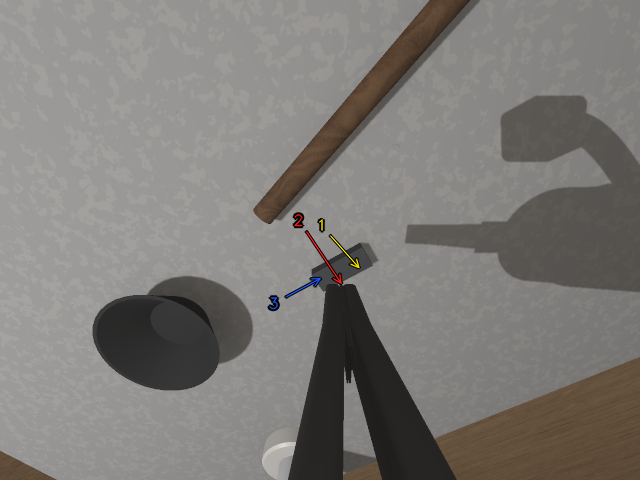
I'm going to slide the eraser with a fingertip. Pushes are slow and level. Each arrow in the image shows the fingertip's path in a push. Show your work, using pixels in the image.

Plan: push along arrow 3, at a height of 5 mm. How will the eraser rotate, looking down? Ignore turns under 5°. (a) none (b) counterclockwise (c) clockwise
Center of mass: (341, 267)
Path: (286, 296) to (320, 278)
The line of the push goes through the center of mass.
That leaves almost no lever to turn it.
Answer: a
